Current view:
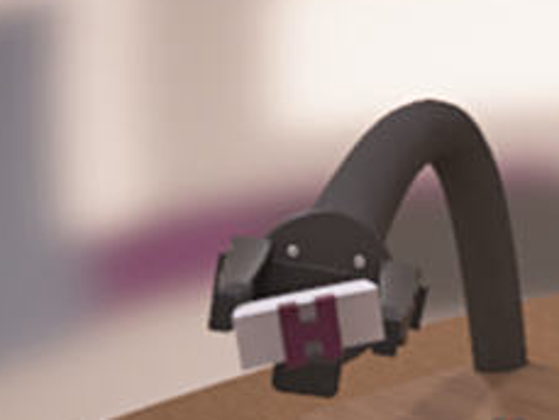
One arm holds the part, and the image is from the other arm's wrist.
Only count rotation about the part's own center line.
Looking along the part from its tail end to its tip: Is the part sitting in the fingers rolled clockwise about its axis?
Yes
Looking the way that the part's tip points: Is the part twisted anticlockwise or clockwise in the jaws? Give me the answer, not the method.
Clockwise
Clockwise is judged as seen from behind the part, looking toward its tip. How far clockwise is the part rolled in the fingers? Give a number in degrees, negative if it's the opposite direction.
19
